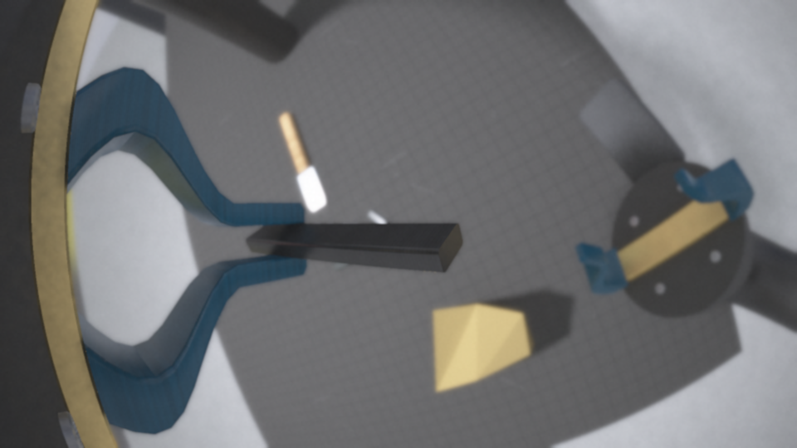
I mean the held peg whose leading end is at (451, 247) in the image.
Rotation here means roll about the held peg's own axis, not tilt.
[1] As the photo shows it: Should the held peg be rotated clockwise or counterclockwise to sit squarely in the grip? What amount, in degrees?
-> Clockwise, 27°
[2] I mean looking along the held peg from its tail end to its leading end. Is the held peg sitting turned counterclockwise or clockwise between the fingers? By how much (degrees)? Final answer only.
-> Clockwise, 27°
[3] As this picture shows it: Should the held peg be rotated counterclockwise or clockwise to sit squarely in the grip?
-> Clockwise
